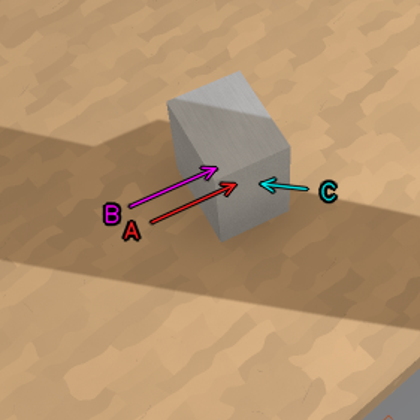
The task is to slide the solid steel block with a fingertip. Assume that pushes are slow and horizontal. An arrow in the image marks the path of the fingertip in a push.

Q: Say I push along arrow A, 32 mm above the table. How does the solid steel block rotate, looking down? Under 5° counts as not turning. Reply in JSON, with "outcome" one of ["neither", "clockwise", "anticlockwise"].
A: {"outcome": "anticlockwise"}
